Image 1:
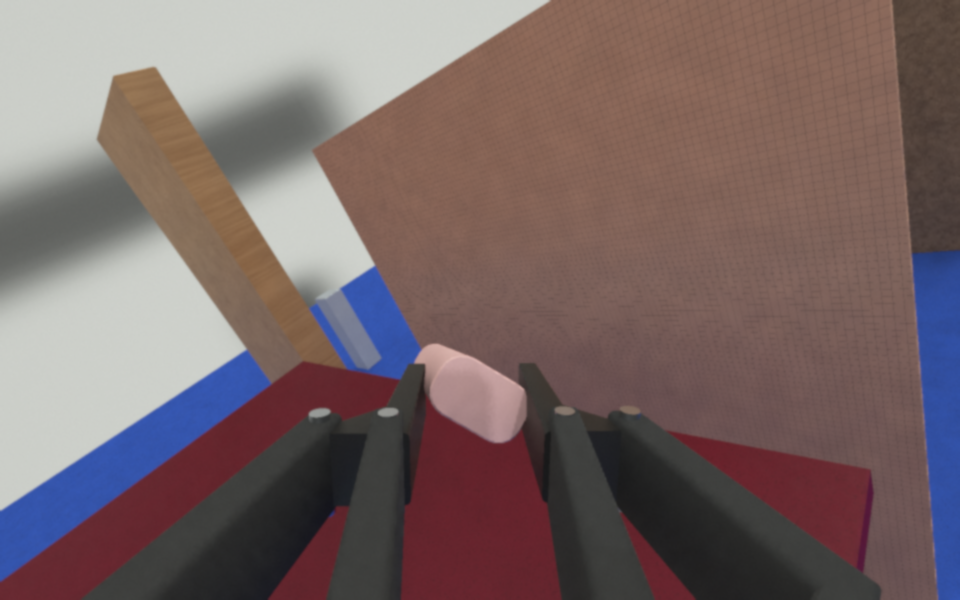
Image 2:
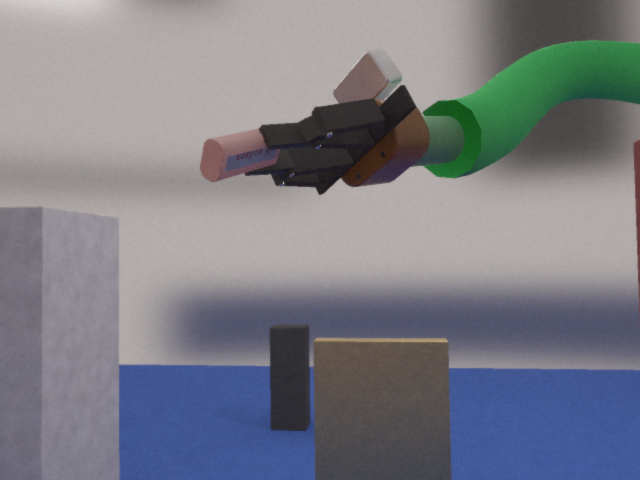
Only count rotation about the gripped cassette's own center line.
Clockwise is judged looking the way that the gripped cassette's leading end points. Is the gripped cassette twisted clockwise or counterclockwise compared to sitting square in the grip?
Clockwise
